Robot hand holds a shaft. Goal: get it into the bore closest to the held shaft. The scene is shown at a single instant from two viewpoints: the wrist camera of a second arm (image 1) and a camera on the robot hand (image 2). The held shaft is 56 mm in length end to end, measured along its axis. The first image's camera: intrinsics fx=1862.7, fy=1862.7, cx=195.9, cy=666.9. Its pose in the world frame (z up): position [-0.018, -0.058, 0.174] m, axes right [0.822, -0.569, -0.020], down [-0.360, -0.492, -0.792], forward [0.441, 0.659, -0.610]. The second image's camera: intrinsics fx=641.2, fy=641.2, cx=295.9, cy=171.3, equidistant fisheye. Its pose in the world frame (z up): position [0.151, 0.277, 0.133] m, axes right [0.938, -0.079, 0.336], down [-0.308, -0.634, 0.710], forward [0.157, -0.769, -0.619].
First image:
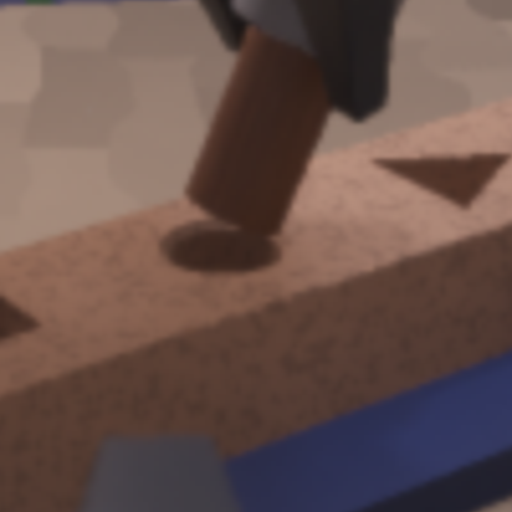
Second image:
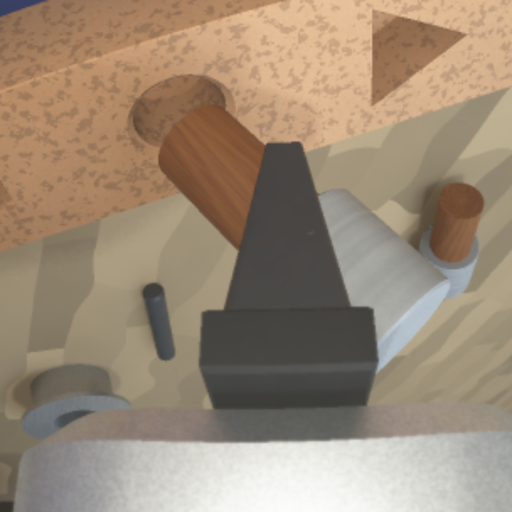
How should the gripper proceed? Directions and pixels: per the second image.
Tilt the shaft's tail end 22° to the left and 8° nearer to the camera, pivoting on its tip. Shift the shaft 1 mm to the left and 1 mm nearer to the camera. Then slide it straight in.
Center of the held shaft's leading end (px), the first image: (233, 210)
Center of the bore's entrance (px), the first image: (225, 245)
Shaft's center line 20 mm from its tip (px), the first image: (278, 99)
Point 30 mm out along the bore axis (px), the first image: (223, 72)
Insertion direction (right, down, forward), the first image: [0.02, 0.79, 0.61]
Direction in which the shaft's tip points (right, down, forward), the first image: [-0.37, 0.80, 0.47]
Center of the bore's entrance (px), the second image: (181, 119)
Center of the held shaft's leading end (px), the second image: (194, 141)
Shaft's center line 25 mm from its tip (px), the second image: (277, 222)
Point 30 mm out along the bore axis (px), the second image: (219, 232)
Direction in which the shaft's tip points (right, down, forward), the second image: [-0.68, -0.61, 0.41]
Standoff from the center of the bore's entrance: 6 mm
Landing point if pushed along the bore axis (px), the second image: (187, 120)
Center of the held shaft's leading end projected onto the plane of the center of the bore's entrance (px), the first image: (233, 245)

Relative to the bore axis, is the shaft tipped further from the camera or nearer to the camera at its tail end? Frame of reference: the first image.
Further
